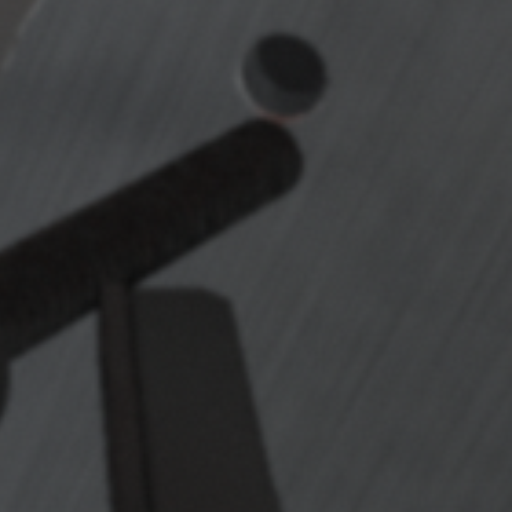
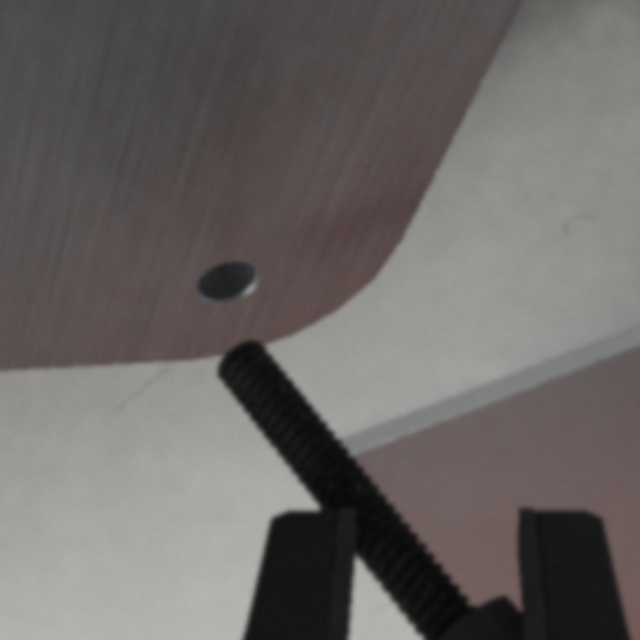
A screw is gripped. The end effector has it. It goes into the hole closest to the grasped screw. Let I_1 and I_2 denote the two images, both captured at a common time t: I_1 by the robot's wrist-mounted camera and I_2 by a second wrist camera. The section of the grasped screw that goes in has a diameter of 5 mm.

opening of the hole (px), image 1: [282, 77]
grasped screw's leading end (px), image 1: [269, 155]
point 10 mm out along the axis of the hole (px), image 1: [250, 127]
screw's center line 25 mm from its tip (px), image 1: [18, 297]
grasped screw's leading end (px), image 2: [239, 358]
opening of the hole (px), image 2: [227, 283]
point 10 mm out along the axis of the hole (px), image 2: [254, 366]
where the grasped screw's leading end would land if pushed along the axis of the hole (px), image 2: [213, 276]
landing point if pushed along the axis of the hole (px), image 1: [300, 104]
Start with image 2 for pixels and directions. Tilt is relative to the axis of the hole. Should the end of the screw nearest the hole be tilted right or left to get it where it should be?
right
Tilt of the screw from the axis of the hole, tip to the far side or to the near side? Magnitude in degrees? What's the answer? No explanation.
near side, 1°
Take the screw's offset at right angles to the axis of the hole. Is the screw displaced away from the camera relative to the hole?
No
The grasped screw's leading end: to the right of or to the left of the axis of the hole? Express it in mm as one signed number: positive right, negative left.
-1
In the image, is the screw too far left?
Yes
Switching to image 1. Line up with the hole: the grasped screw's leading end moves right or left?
left
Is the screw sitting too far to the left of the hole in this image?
No
